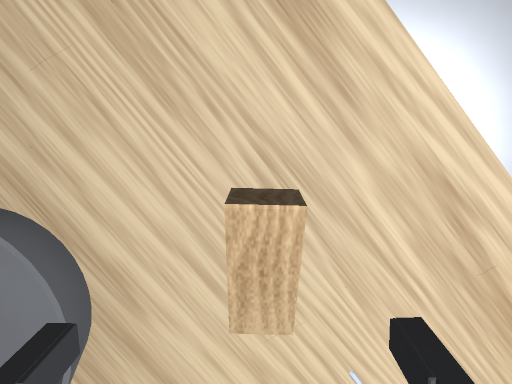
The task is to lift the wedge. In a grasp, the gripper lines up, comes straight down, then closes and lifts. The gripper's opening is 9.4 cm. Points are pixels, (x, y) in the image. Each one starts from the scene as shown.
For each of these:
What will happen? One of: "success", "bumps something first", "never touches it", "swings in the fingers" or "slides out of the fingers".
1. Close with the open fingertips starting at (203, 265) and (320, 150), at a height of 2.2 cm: slides out of the fingers
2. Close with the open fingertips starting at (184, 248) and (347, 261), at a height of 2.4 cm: success
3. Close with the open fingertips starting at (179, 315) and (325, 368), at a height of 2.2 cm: never touches it
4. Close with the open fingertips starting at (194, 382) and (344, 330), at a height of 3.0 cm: never touches it
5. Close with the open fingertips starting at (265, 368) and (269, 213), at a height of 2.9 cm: bumps something first
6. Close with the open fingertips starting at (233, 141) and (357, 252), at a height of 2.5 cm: slides out of the fingers
